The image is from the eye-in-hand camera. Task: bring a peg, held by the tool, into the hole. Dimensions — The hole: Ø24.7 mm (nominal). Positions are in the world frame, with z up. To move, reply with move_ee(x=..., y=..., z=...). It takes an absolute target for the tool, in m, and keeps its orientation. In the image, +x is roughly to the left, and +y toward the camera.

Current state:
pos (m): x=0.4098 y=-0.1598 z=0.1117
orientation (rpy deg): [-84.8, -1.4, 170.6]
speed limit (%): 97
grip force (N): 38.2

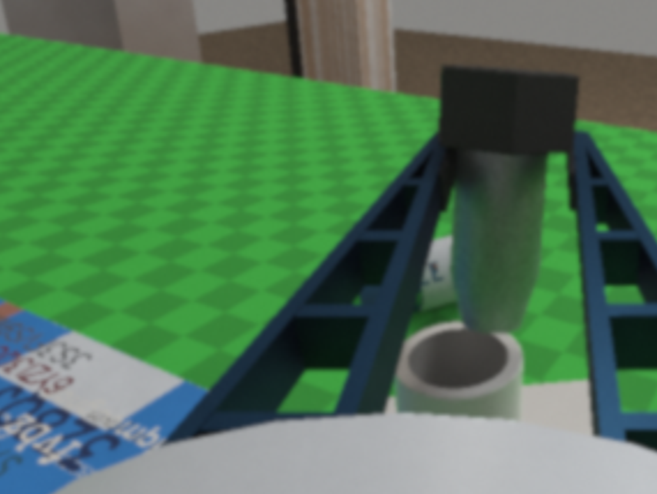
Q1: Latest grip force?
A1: 38.2 N
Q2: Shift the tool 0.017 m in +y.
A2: move_ee(x=0.4098, y=-0.1428, z=0.1117)
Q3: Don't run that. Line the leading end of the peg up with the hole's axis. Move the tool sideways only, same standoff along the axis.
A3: move_ee(x=0.4181, y=-0.1579, z=0.1117)
